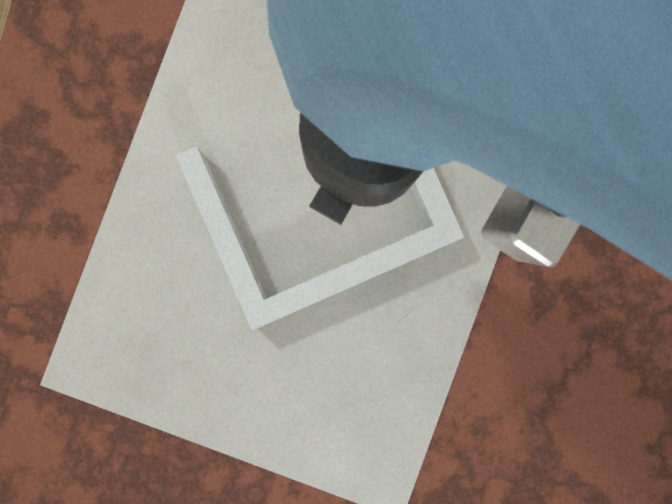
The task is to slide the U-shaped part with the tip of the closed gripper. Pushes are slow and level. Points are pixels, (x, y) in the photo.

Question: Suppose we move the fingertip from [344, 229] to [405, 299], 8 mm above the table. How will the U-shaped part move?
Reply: It slides along with almost no turn.
